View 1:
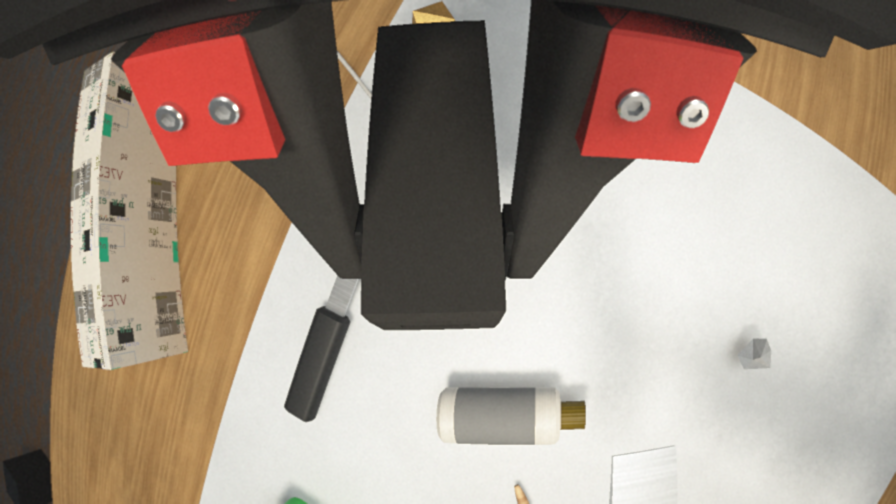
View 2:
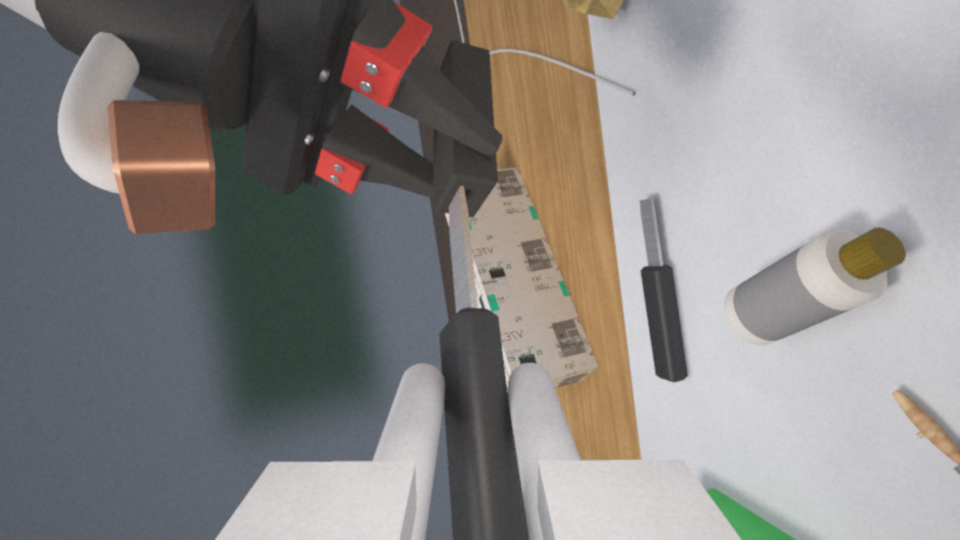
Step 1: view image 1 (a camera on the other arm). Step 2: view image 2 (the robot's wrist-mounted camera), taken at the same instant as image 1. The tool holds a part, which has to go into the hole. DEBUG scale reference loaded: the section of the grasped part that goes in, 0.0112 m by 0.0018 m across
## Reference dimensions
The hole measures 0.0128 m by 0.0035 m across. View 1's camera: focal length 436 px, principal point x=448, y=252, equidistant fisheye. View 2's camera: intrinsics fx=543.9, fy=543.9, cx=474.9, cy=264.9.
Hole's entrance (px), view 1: x=435, y=326
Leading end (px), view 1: x=644, y=451
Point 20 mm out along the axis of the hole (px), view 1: x=437, y=434
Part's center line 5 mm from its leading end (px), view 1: x=644, y=480
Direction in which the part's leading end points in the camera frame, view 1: [-0.04, -0.97, 0.23]
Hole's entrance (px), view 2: x=464, y=199
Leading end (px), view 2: x=456, y=196
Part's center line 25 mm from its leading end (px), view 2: x=463, y=274
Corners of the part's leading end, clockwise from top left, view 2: x=460, y=185, x=463, y=186, x=452, y=206, x=449, y=206
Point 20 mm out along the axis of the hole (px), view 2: x=466, y=247
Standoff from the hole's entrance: 23.0 mm
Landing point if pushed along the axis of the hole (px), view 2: x=454, y=134
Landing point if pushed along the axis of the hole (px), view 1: x=636, y=305
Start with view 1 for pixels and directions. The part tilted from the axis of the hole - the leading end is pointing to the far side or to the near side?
Near side
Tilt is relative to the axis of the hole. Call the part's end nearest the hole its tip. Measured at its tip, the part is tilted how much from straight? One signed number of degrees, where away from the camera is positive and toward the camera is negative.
-3.3°
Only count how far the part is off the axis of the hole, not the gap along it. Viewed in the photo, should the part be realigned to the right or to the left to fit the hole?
Left
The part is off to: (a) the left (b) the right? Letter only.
b
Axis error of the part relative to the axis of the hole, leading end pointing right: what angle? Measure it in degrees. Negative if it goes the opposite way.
-0.7
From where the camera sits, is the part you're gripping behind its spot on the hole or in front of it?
In front
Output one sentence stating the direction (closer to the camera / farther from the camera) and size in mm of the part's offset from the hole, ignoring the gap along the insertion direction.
The part is 10.0 mm closer to the camera.
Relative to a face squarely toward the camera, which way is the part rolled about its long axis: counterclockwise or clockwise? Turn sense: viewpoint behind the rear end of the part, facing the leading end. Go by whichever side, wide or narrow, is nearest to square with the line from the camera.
Clockwise
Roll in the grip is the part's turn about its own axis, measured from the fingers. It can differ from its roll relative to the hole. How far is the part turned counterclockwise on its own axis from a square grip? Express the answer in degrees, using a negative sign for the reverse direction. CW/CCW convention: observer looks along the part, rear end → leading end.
-19.8
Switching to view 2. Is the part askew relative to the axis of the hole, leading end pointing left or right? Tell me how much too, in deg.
3.4° left
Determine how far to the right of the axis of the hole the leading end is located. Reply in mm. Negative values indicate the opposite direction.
-2.8
